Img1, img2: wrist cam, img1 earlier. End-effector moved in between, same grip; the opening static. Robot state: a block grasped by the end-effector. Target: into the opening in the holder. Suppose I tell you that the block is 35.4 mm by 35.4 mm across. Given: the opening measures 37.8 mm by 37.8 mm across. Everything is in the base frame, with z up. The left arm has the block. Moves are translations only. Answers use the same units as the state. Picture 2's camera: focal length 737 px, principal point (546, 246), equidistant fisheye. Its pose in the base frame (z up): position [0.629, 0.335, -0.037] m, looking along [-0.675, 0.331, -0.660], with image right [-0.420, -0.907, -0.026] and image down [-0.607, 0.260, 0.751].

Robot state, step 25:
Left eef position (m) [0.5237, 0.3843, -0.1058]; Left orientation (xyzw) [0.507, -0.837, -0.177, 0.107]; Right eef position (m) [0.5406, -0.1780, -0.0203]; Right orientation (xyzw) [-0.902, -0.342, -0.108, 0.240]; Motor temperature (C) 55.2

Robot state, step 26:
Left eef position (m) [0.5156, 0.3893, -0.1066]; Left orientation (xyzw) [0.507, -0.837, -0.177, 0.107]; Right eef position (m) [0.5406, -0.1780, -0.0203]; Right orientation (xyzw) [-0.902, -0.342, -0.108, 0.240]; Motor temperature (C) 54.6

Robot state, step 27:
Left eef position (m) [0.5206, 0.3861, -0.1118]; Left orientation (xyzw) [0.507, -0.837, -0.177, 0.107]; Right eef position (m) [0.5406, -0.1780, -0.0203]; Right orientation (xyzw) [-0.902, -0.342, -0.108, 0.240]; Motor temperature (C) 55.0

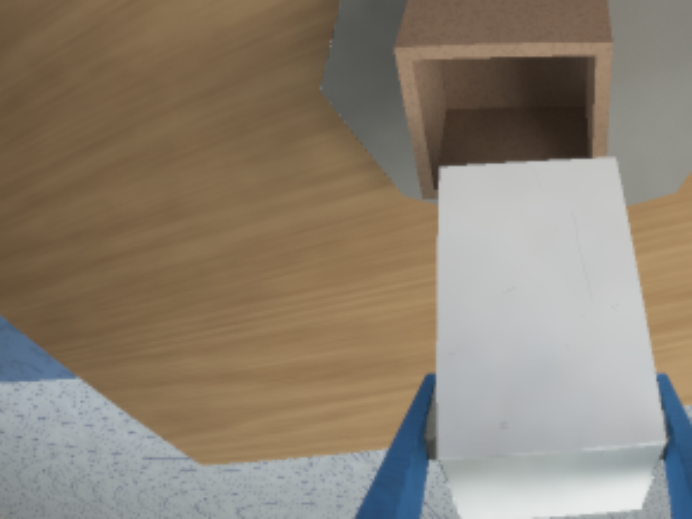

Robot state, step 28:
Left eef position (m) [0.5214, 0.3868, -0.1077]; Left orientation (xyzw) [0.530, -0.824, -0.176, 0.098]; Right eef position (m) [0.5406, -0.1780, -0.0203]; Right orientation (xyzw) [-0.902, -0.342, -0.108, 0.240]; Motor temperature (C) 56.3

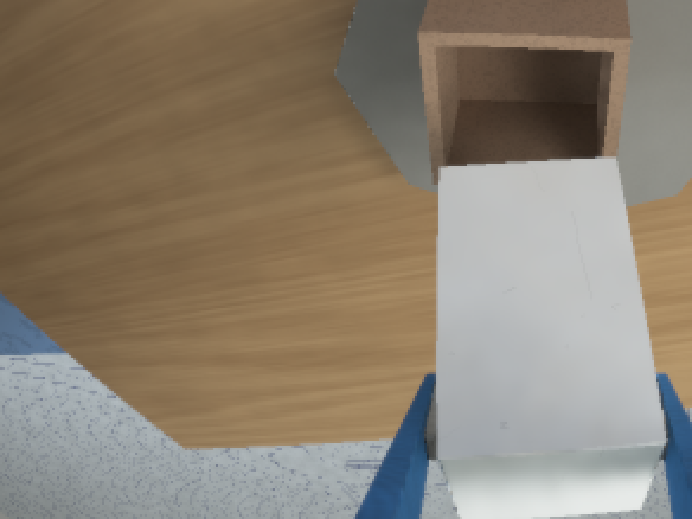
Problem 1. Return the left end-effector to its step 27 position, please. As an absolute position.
[0.5206, 0.3861, -0.1118]

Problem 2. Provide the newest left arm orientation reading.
[0.530, -0.824, -0.176, 0.098]
